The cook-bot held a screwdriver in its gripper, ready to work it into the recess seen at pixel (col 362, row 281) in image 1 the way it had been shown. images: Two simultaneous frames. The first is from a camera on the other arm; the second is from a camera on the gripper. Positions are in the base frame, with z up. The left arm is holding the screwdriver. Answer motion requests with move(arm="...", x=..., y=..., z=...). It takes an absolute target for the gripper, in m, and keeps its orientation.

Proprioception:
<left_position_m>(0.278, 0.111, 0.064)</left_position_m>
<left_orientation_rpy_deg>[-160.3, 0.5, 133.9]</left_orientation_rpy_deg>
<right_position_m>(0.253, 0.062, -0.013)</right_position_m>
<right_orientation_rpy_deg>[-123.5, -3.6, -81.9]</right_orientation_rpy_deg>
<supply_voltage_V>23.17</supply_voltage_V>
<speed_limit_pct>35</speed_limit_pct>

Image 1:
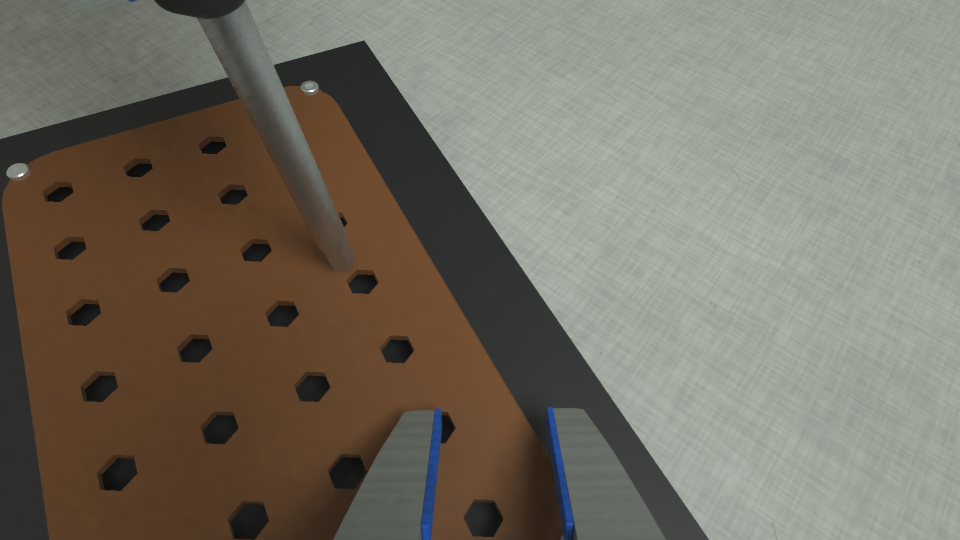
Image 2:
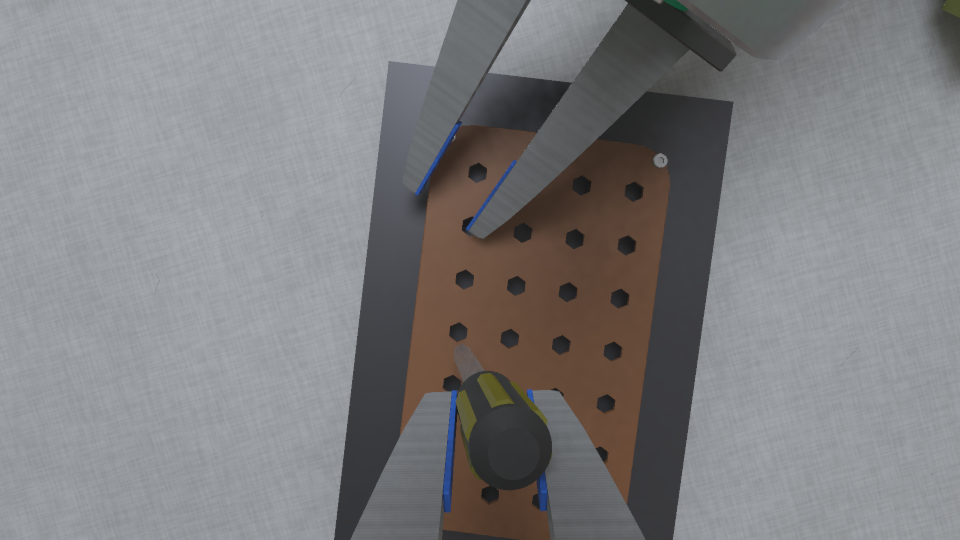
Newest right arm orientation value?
[-123.5, -3.6, -81.9]

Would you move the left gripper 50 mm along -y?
move(arm="left", x=0.278, y=0.061, z=0.064)
